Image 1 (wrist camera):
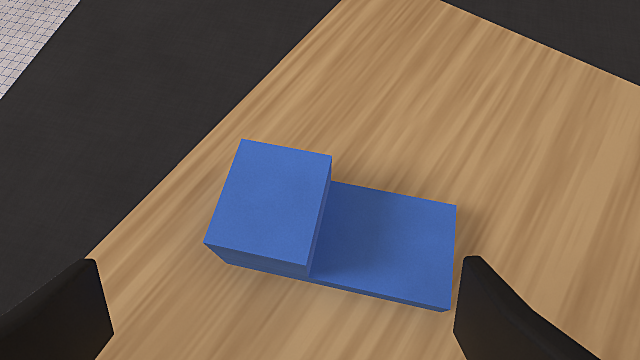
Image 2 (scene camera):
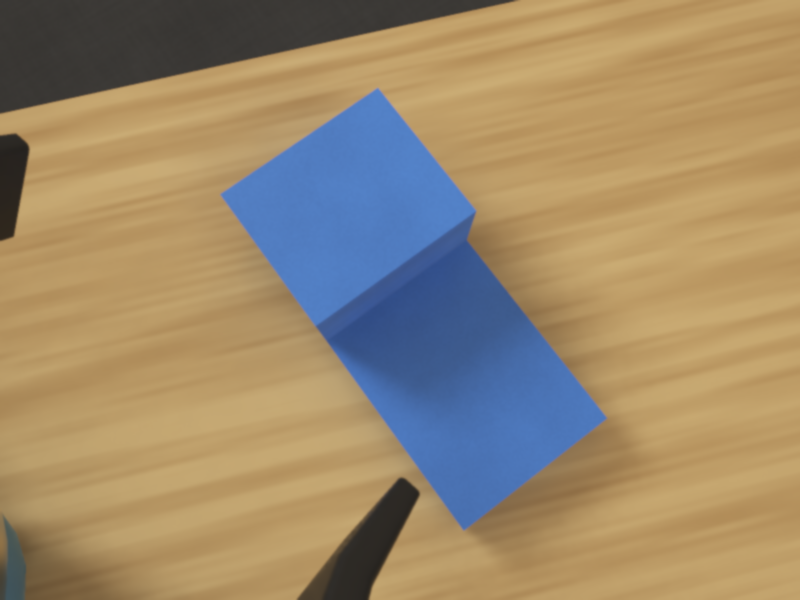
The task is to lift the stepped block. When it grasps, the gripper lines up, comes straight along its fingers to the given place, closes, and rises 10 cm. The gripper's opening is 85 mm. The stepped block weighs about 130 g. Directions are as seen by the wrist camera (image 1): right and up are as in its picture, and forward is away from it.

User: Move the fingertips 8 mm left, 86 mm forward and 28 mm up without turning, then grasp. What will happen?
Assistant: It's held firmly, and lifts cleanly.
